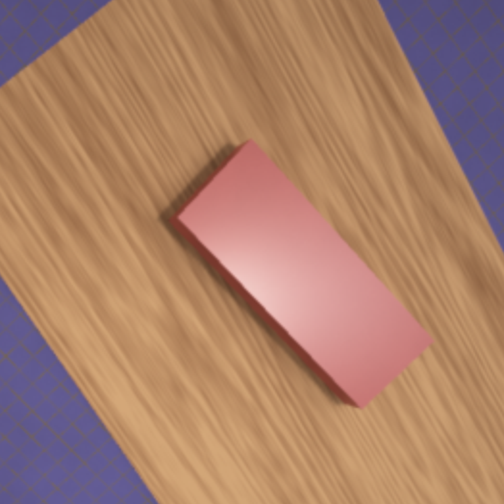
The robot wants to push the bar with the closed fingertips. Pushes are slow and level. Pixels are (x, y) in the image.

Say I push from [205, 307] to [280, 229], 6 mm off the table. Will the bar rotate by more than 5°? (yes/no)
yes
